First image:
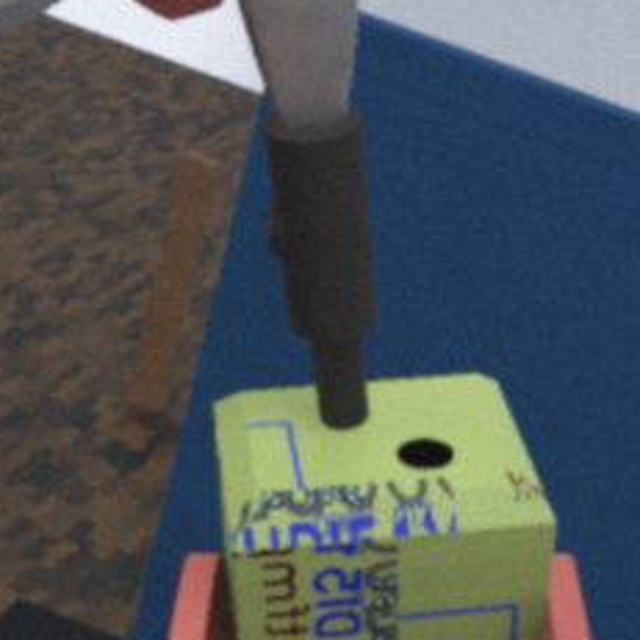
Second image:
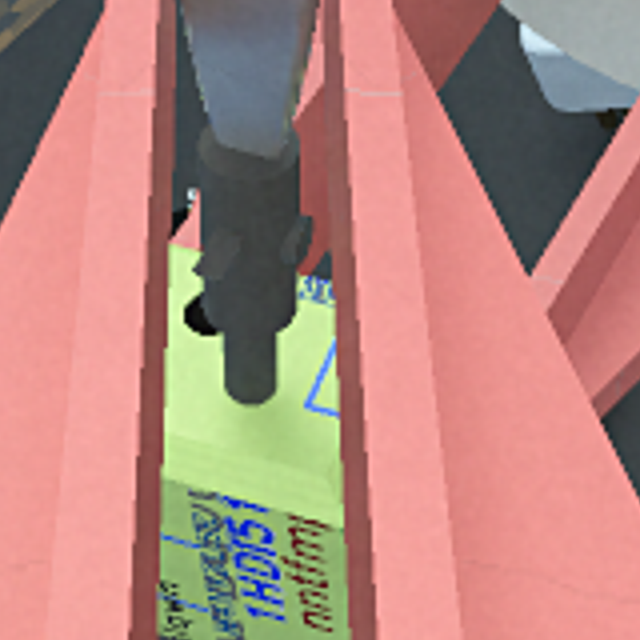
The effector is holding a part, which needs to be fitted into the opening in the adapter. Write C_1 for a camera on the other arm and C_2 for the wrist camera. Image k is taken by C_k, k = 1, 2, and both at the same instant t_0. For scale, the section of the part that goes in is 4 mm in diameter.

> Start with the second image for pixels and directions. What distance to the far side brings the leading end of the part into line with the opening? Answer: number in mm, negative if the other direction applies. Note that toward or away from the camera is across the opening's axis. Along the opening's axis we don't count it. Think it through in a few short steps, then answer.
The second image: leading end at [251, 385], opening at [212, 312]
The first image: leading end at [344, 416], opening at [425, 453]
Let g be the gap along the axis, d the offset away from the second image's camera, and s the offset to the right in the second image
s ≈ 1.9 mm
In the second image it looks -5.6 mm out along the axis: 0.66 g + 0.75 d - 0.01 s = -5.6
In the first image it looks 2.8 mm out along the axis: 0.84 g - 0.42 d - 0.36 s = 2.8
Solving: g = 0.3 mm, d = -7.7 mm
=> 7.7

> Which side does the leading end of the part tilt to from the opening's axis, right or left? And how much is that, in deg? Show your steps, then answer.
Leading end at [251, 385]
30 mm back along its center line: [248, 78]
If it were straight, that would be at [203, 82]
The difference has a component of 45.4 px right
At about 15.86 px/mm, that's 45.4 / 15.86 = 2.9 mm
Its tail end leans asin(2.9 / 30) = 6° that way, so its leading end points left
=> 6° left
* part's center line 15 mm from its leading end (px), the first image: [325, 243]
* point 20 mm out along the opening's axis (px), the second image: [180, 122]
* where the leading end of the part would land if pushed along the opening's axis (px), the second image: [251, 388]
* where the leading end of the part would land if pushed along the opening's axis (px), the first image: [344, 420]

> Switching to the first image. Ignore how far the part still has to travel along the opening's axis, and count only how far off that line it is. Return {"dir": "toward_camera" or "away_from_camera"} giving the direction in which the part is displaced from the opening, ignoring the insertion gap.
{"dir": "away_from_camera"}

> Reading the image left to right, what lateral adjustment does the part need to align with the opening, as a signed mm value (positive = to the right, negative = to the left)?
+6.3 mm

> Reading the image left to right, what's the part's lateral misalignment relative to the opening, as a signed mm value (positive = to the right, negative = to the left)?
-6.3 mm
